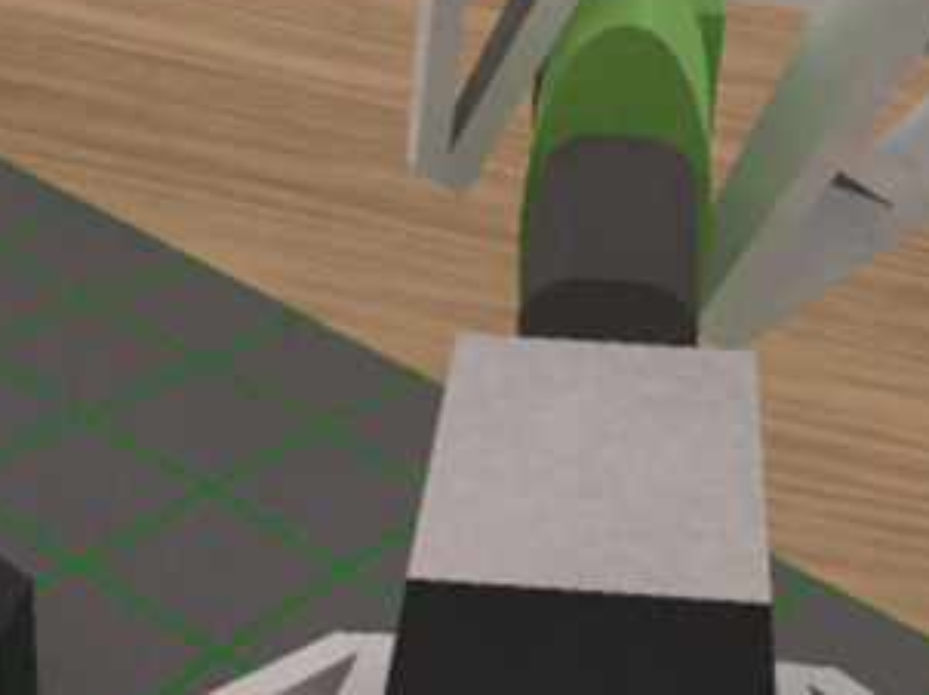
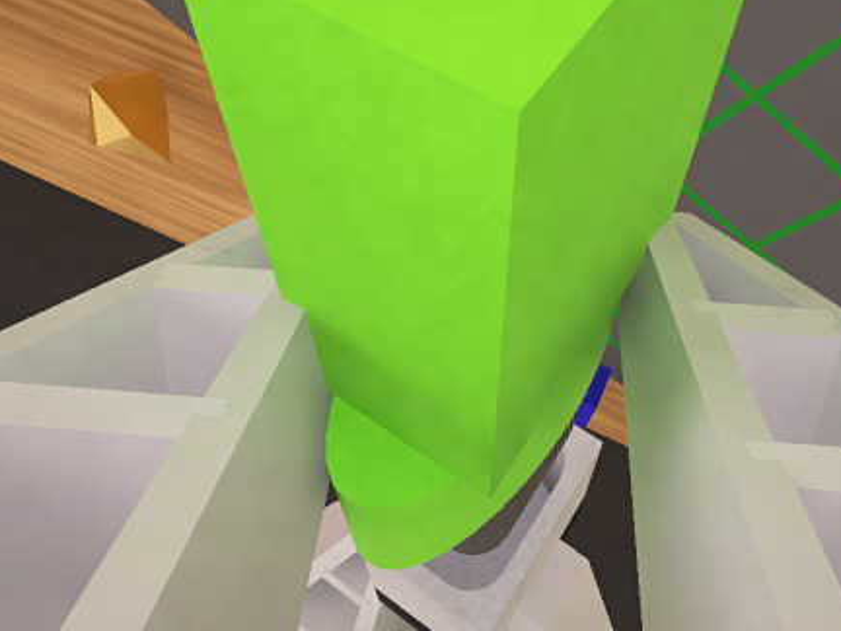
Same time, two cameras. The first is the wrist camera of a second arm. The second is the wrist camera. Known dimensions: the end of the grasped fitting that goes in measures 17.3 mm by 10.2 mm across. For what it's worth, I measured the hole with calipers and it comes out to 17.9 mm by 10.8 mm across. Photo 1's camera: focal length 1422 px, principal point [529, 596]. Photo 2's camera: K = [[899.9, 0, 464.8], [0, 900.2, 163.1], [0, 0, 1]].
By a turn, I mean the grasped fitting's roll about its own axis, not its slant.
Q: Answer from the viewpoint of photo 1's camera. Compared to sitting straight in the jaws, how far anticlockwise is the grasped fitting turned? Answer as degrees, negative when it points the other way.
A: 30
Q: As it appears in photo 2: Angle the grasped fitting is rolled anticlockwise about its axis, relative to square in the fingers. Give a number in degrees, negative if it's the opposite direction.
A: -30
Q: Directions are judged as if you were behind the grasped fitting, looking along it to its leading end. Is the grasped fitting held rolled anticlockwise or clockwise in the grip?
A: clockwise
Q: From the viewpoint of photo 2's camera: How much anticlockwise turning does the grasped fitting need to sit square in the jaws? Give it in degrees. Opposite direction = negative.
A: 30
